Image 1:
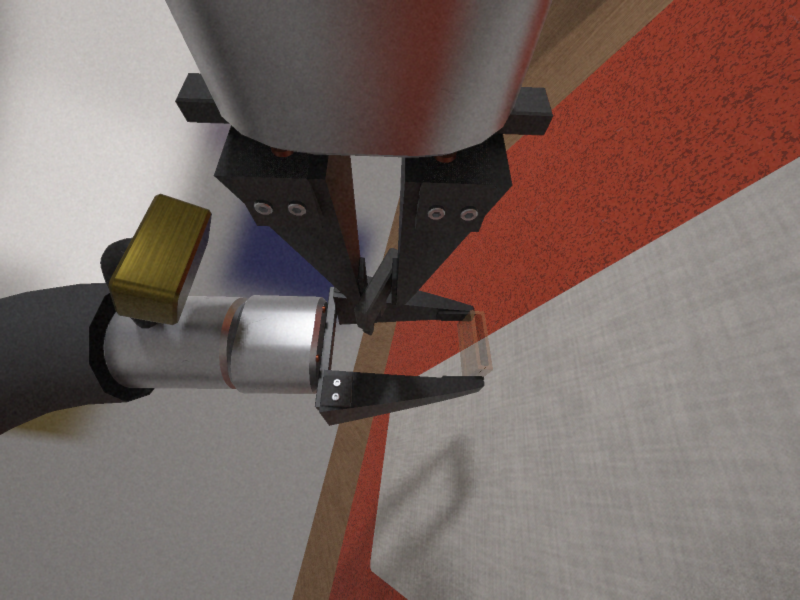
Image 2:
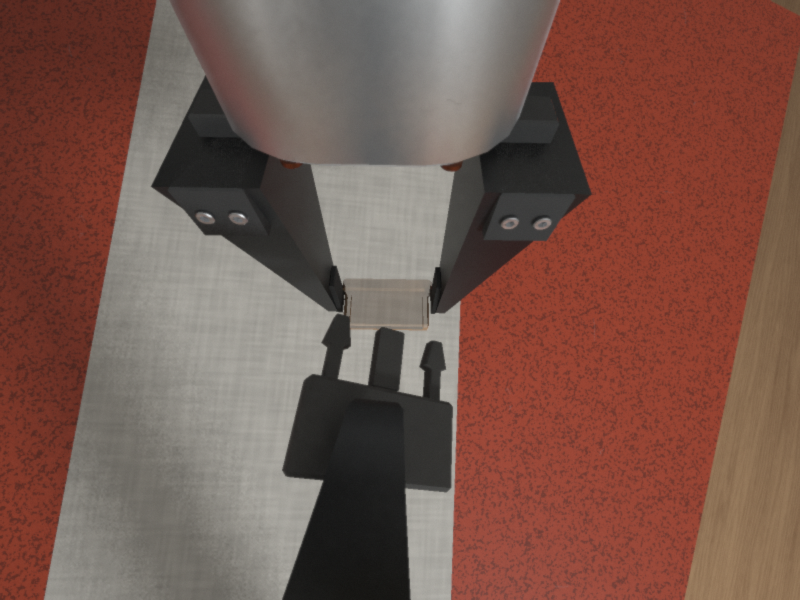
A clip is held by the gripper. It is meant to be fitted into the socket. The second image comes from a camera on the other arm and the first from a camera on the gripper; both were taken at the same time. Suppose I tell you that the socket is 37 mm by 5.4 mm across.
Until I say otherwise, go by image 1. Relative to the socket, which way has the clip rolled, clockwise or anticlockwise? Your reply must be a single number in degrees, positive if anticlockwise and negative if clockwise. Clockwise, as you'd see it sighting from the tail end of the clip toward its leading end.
-25

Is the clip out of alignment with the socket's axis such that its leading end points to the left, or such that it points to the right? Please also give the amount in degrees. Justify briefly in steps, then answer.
Leading end at (380, 310)
30 mm back along its center line: (379, 286)
If it were straight, that would be at (388, 283)
The difference has a component of 9.2 px to the left
At about 1.97 px/mm, that's 9.2 / 1.97 = 4.7 mm
Its tail end leans asin(4.7 / 30) = 9° that way, so its leading end points to the right
So: right, 9°

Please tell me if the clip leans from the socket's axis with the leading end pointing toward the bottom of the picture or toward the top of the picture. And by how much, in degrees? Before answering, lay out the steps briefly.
Leading end at (380, 310)
30 mm back along its center line: (379, 286)
If it were straight, that would be at (388, 283)
The difference has a component of 4.4 px toward the bottom of the picture
At about 1.66 px/mm, that's 4.4 / 1.66 = 2.7 mm
Its tail end leans asin(2.7 / 30) = 5° that way, so its leading end points toward the top of the picture
So: up, 5°

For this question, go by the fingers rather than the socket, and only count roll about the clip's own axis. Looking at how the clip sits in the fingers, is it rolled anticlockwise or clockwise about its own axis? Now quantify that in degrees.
clockwise, 25°

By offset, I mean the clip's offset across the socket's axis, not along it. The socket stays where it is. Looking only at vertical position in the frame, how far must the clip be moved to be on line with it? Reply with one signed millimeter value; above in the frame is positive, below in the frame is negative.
-3.6 mm
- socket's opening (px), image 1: (481, 338)
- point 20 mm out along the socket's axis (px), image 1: (494, 325)
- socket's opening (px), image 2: (386, 327)
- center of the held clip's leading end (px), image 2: (390, 331)
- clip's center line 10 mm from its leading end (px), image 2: (386, 365)
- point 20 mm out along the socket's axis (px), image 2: (385, 367)
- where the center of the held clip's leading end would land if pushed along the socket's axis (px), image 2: (391, 269)
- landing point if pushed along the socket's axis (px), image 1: (376, 324)

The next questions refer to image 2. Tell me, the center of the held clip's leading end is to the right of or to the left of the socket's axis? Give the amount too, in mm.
right, 1.5 mm

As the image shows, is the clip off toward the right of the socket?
Yes
